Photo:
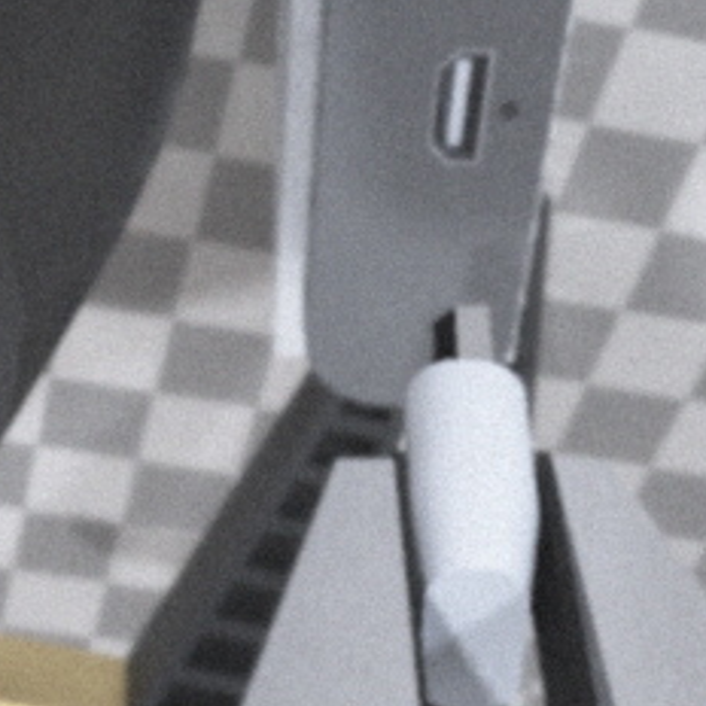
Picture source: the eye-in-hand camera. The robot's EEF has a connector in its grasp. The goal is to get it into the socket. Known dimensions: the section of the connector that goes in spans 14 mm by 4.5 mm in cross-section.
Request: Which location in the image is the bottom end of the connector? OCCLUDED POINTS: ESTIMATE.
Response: (455, 365)
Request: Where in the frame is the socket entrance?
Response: (459, 107)
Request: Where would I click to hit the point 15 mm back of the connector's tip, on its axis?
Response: (464, 507)
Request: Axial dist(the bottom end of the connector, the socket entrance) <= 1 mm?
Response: no
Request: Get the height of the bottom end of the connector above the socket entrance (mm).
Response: 35 mm
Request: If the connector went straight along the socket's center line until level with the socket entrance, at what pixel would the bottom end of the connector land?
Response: (422, 110)
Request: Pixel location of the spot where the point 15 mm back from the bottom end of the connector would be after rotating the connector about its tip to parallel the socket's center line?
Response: (475, 514)
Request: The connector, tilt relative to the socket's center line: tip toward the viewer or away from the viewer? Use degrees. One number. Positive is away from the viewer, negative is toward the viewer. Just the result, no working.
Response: 4
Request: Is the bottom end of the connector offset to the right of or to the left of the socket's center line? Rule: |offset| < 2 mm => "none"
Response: left
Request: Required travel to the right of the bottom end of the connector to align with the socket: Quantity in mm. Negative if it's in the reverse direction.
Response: 4
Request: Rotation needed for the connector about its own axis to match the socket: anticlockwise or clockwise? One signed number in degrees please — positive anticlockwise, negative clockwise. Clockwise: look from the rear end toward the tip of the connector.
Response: -2
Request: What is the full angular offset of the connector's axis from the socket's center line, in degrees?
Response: 5 degrees
